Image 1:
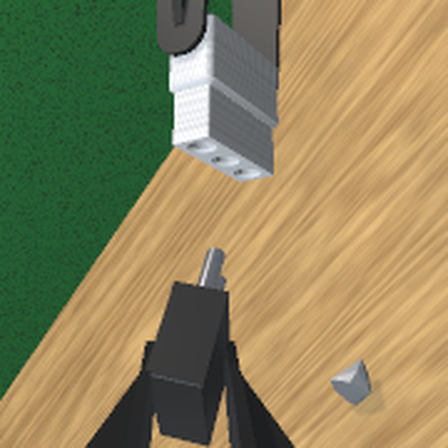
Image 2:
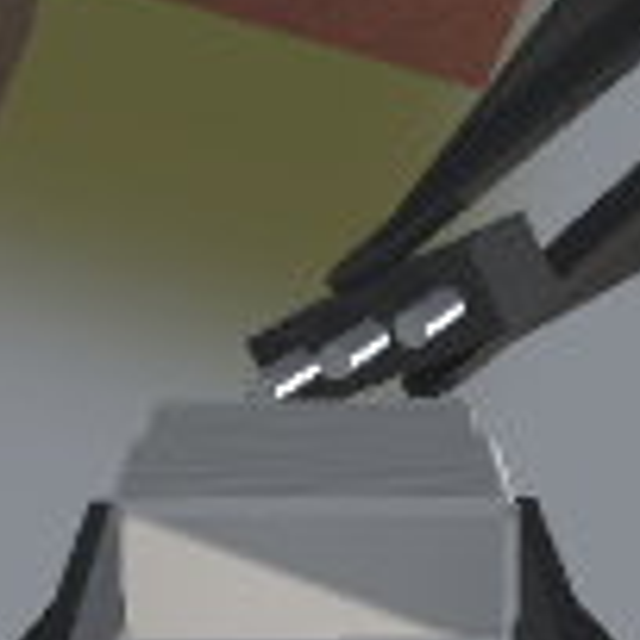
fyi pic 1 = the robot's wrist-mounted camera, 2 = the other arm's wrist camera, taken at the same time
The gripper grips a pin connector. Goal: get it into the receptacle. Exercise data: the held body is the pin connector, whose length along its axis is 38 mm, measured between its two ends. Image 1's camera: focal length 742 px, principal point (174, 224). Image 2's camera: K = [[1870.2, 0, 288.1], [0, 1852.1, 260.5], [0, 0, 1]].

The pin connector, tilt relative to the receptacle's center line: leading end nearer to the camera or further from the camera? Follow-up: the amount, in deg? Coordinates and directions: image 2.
nearer, 1°
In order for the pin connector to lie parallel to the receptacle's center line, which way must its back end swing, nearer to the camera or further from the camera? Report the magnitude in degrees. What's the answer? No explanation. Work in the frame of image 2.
nearer, 1°
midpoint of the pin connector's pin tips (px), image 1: (217, 278)
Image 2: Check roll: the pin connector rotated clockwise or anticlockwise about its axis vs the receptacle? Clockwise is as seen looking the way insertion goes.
clockwise
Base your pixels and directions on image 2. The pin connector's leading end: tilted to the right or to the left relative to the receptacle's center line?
left
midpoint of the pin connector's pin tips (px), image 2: (333, 362)
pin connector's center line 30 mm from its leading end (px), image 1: (187, 383)
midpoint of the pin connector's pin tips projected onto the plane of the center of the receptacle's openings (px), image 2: (337, 449)
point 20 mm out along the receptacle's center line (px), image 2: (311, 393)
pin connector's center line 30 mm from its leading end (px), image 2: (415, 308)
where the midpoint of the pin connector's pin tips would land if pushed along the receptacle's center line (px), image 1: (219, 158)
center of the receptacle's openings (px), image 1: (225, 161)
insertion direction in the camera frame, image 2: [-0.01, 0.24, -0.97]
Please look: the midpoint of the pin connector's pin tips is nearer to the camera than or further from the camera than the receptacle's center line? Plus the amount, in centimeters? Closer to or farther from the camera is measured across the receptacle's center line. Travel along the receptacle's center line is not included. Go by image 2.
0.0 cm
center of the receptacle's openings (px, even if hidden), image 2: (312, 448)
